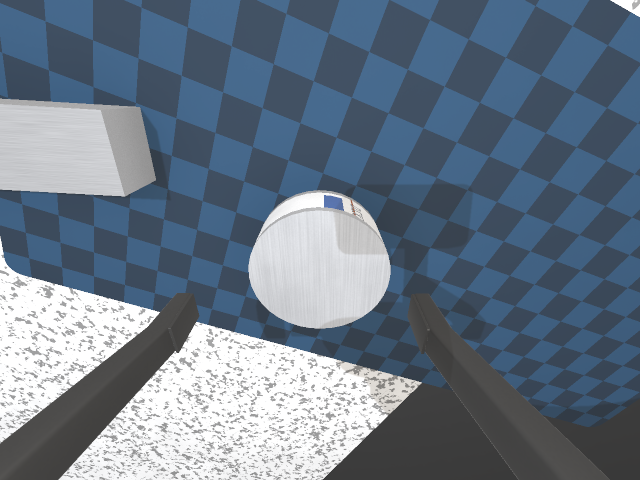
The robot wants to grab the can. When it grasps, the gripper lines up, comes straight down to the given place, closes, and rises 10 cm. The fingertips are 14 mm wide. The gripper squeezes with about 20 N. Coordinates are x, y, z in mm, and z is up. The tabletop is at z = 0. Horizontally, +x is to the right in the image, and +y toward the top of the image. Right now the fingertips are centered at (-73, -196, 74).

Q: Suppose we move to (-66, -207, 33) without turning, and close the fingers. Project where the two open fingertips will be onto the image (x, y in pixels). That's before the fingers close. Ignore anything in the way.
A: (239, 274) and (399, 274)

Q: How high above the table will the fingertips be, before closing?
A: 33 mm

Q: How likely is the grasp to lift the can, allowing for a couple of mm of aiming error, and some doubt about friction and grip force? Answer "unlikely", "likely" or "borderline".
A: borderline

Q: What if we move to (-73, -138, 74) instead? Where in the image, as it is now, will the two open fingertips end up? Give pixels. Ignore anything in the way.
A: (164, 181) and (432, 180)

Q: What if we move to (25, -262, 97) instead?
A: (402, 441) and (602, 443)

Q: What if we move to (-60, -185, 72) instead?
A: (222, 284) and (440, 285)

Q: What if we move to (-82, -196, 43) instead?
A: (203, 268) and (378, 268)

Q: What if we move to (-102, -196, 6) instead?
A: (193, 237) and (338, 237)

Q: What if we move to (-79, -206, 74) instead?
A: (189, 321) and (394, 322)
